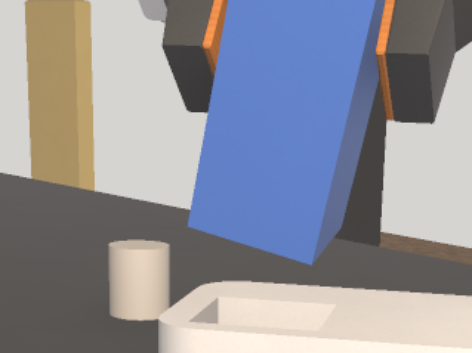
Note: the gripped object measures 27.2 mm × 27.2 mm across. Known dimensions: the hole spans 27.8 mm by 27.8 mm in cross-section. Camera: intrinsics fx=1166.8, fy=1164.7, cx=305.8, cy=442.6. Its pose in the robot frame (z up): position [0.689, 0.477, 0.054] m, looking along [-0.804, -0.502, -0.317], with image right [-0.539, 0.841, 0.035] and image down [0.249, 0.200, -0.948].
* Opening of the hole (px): (265, 312)
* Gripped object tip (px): (267, 227)
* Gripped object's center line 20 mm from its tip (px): (287, 136)
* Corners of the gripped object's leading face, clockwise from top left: (187, 226), (227, 192), (341, 227), (311, 265)
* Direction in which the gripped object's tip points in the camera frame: [-0.22, 0.84, 0.50]
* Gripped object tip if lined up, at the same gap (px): (267, 226)
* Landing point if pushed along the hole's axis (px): (265, 313)
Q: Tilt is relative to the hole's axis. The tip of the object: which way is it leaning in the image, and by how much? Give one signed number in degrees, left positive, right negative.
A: 10°
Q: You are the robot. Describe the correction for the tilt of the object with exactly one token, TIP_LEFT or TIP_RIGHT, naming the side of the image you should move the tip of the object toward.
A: TIP_RIGHT
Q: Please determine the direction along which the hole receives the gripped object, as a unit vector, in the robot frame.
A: [0.00, 0.00, -1.00]
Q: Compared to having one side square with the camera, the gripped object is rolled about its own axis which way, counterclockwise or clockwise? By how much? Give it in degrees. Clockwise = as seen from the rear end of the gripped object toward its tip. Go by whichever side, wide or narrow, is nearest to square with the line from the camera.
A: 12 degrees clockwise
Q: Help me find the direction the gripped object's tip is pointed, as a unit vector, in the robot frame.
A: [-0.07, -0.26, -0.96]
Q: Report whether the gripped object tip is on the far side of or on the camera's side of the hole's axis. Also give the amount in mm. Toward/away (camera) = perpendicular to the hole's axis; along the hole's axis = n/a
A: 0 mm
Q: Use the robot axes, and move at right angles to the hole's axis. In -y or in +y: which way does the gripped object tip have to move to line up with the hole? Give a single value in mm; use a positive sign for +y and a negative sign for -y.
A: 0
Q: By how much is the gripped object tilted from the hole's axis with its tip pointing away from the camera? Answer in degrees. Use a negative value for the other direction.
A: 12
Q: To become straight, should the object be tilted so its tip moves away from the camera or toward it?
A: It should be tilted so its tip moves toward the camera.
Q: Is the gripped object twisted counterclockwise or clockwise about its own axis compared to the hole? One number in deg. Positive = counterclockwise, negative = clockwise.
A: -4
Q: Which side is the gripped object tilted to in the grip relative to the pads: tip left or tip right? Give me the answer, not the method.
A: Left
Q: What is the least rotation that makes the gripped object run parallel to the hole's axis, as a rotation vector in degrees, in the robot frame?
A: [15, -4, 0]
